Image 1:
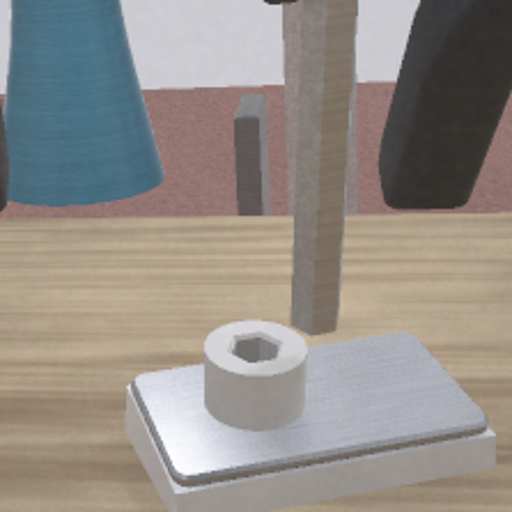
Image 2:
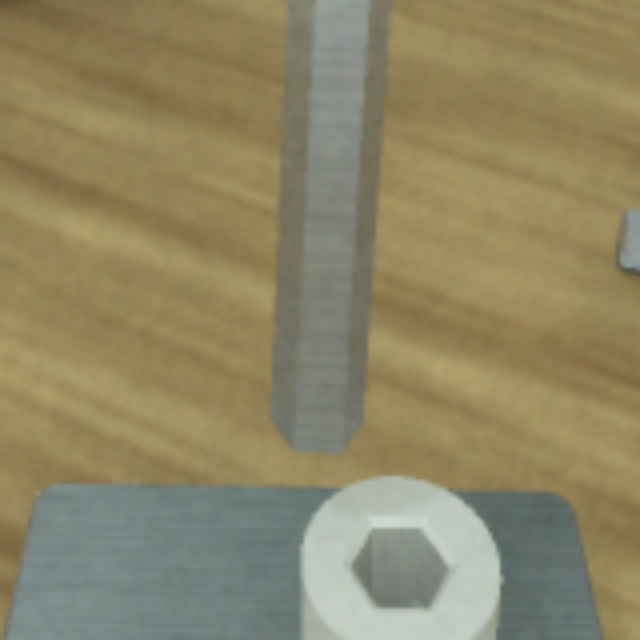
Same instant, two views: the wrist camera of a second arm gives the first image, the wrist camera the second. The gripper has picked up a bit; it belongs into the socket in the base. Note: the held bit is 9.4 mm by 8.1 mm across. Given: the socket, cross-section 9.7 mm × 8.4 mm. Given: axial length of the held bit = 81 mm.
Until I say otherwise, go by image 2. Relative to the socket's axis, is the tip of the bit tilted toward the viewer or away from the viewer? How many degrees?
6 deg toward
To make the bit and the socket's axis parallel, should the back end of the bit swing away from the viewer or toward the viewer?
Toward
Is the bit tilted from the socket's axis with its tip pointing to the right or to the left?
Left
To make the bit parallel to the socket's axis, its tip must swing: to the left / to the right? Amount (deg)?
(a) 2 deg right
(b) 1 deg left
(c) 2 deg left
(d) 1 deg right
a
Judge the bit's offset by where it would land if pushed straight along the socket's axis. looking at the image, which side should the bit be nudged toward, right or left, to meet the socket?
right
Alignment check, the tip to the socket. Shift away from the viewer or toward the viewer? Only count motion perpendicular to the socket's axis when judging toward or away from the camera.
Toward
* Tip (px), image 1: (314, 322)
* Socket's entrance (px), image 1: (255, 347)
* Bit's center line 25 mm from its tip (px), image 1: (320, 205)
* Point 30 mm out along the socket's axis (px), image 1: (258, 203)
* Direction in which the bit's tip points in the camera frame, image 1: [0.05, 0.85, 0.53]
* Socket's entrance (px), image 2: (400, 561)
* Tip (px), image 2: (316, 426)
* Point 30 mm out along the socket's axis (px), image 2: (409, 327)
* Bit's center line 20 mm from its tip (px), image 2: (325, 257)
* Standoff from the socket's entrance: 8.7 mm
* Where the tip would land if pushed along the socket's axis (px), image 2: (316, 487)
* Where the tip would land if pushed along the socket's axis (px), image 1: (312, 363)
